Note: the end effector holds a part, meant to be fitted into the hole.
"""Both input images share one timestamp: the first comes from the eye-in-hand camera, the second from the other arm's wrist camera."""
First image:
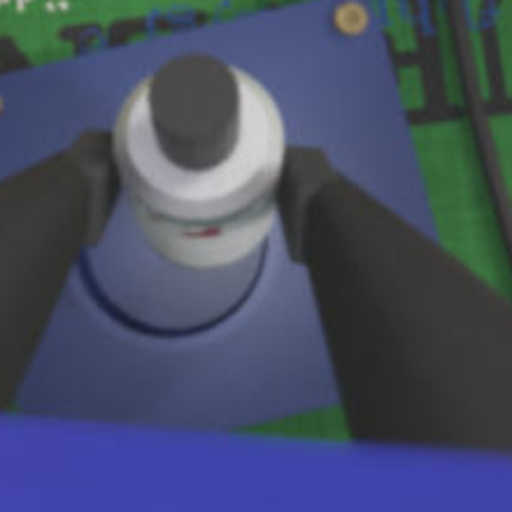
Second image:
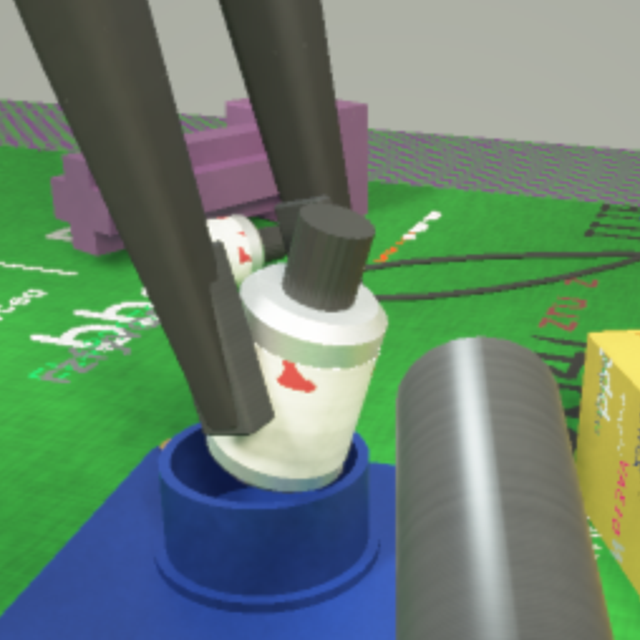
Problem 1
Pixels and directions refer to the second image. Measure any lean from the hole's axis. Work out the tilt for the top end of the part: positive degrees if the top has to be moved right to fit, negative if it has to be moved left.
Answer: -14°
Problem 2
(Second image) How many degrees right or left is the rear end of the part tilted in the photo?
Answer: 14° right.
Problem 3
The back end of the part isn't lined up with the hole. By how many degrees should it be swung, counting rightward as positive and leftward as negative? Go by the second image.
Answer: -14°
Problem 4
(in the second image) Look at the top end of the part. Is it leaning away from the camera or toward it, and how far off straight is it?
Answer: Toward the camera, 9 degrees
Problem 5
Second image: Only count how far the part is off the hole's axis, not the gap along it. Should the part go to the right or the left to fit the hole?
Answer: It should go to the left.
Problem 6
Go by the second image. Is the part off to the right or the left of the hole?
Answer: It's off to the right.
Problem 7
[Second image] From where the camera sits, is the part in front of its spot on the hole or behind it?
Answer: in front
